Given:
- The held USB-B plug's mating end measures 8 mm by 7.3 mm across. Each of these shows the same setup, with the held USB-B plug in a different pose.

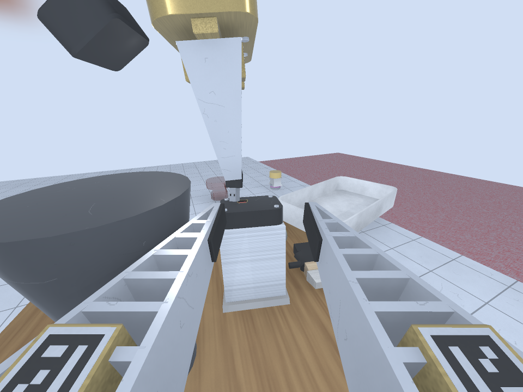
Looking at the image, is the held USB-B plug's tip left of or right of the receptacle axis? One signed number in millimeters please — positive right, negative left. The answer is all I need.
-7
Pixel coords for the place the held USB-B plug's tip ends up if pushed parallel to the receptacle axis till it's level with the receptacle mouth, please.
x=234, y=202
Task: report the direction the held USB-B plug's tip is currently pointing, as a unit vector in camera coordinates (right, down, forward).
[-0.03, 1.00, 0.09]

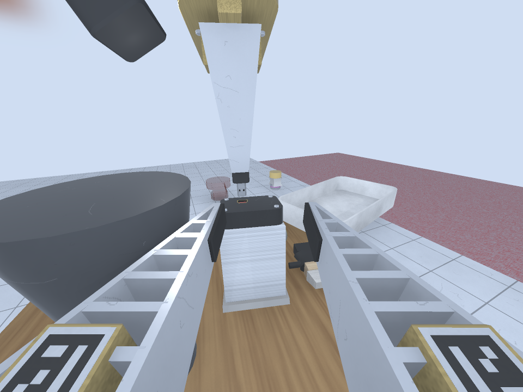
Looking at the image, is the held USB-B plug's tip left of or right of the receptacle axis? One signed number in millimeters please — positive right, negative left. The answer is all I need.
0
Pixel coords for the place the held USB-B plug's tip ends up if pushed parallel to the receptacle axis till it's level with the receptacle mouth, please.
x=242, y=201
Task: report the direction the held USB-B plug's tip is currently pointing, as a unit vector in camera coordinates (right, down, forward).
[0.04, 0.96, 0.28]

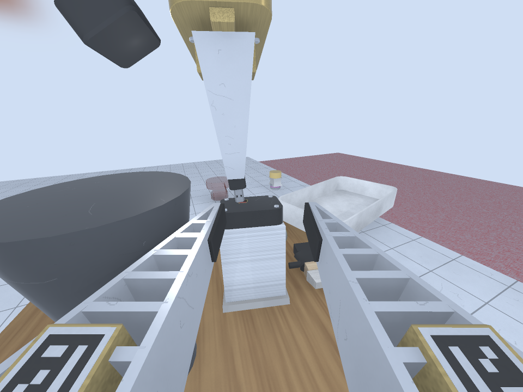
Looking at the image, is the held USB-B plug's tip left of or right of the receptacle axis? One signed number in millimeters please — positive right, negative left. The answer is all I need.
-2
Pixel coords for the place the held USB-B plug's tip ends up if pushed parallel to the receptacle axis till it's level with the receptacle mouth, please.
x=240, y=201
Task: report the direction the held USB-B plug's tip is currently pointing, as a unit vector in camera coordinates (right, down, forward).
[0.11, 0.93, 0.35]

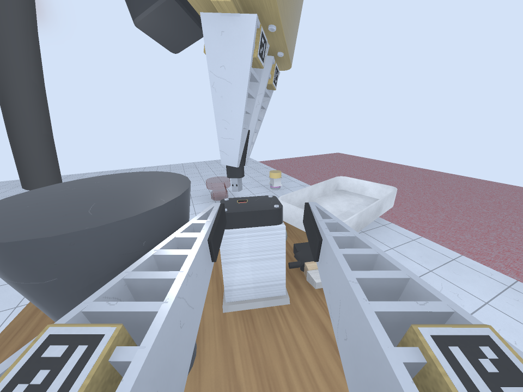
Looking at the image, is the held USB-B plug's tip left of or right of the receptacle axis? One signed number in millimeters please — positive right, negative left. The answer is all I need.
-4
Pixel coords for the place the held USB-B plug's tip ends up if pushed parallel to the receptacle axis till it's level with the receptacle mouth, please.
x=237, y=201
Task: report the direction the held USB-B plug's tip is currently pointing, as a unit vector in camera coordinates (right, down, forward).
[0.04, 0.96, 0.28]

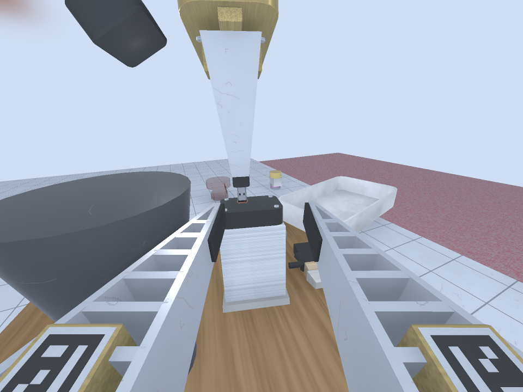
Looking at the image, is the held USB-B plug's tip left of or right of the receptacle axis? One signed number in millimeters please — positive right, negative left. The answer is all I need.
0
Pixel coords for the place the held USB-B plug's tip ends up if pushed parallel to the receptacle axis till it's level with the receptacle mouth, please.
x=242, y=201
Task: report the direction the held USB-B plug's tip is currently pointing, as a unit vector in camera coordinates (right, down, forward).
[0.04, 0.96, 0.28]

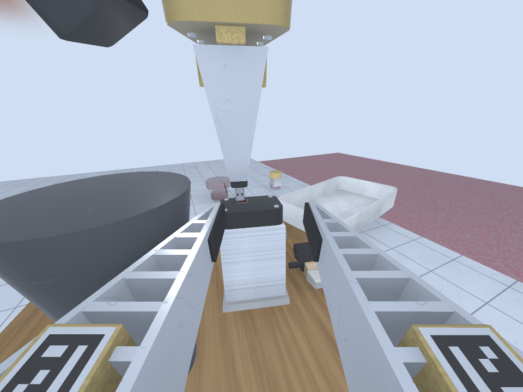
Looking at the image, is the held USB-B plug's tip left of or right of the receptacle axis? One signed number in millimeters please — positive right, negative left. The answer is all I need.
-2
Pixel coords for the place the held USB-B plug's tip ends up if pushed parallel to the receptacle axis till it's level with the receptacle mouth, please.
x=240, y=201
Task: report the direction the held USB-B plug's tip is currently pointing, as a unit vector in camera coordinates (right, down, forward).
[0.04, 0.96, 0.28]

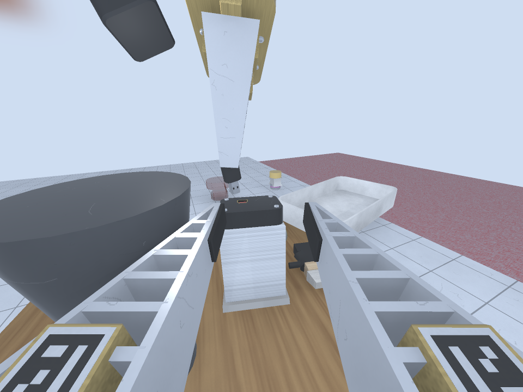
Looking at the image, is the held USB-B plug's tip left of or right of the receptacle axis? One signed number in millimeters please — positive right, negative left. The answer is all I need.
-5
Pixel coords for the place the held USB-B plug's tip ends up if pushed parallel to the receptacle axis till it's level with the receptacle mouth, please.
x=236, y=201
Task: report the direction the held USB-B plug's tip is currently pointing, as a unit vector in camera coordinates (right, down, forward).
[0.13, 0.85, 0.51]

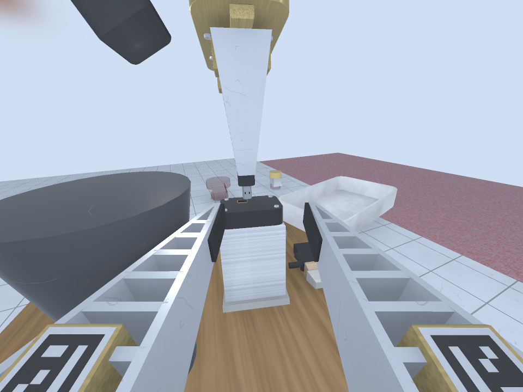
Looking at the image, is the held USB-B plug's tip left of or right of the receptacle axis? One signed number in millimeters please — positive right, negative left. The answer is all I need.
5
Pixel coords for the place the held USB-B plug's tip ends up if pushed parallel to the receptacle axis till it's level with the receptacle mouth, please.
x=247, y=201
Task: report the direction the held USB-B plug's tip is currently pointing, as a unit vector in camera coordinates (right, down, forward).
[0.03, 0.95, 0.31]
